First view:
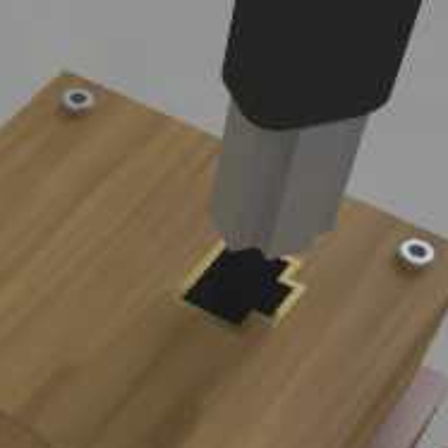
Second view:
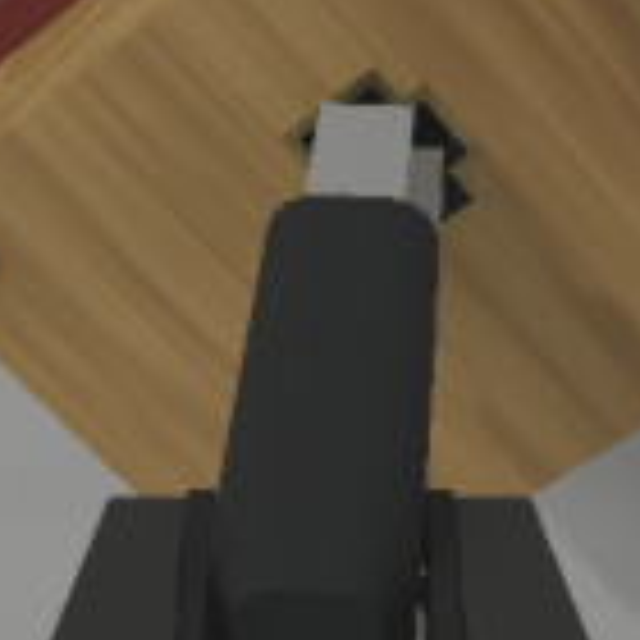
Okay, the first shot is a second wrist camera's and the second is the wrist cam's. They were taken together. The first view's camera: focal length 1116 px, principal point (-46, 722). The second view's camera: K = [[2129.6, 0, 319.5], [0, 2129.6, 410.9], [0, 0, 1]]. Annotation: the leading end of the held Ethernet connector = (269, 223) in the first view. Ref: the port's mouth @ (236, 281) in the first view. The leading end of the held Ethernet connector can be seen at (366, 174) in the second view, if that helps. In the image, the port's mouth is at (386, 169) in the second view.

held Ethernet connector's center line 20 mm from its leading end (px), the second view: (347, 327)

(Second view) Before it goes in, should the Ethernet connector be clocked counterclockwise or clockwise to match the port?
counterclockwise

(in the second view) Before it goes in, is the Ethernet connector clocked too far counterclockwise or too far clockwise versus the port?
clockwise
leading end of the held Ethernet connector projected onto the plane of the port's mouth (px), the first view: (254, 269)

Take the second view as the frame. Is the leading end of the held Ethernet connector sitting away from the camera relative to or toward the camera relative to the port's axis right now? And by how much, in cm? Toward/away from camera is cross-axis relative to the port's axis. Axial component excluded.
toward, 0.26 cm

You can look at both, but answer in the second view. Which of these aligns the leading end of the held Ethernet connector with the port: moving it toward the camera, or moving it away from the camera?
away

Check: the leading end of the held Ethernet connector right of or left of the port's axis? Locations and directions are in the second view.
left

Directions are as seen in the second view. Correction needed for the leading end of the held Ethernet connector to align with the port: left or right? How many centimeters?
right, 0.15 cm
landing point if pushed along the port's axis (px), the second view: (370, 136)

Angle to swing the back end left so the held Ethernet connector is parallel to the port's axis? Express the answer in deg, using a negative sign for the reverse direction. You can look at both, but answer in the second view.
-1

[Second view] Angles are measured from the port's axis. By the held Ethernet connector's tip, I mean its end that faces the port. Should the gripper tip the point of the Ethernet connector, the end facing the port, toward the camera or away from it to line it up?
Away from it

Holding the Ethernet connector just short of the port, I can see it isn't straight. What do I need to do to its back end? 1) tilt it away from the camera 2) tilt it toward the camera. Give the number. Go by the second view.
2
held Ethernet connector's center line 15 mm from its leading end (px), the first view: (303, 88)
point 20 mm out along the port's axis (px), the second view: (374, 306)
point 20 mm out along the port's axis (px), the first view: (285, 111)
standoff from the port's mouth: 0.60 cm
